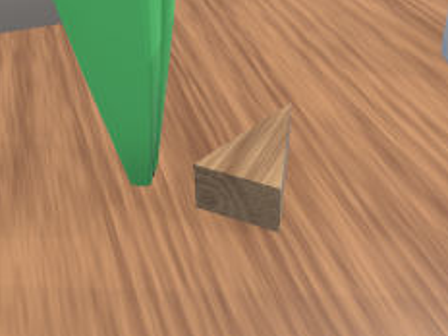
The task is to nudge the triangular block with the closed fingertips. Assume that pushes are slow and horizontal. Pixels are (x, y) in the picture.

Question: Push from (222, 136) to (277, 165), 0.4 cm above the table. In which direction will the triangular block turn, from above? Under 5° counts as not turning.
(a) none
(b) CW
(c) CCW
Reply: b
